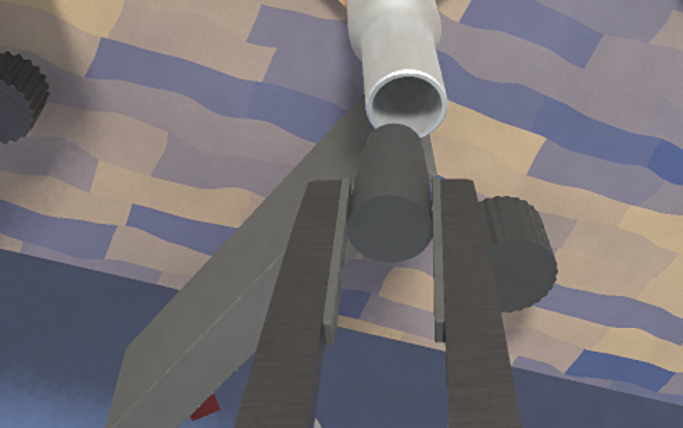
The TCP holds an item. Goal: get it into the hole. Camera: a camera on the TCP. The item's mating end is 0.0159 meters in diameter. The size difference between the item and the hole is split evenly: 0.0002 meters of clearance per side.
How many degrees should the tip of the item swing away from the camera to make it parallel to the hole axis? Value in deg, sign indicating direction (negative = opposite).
-1

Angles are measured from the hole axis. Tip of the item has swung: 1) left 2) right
2

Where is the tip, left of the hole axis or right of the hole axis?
Left

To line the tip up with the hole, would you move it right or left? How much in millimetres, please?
4.1 mm right

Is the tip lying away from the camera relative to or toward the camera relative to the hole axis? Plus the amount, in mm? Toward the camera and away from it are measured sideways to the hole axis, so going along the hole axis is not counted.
4.2 mm away

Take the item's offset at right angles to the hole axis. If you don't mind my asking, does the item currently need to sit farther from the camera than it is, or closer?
closer
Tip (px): (394, 147)
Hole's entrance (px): (407, 107)
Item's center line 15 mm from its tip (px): (392, 186)
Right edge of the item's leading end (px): (422, 144)
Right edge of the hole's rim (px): (441, 102)
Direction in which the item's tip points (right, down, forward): [-0.03, -0.54, 0.84]
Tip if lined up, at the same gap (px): (410, 128)
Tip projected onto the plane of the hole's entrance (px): (391, 125)
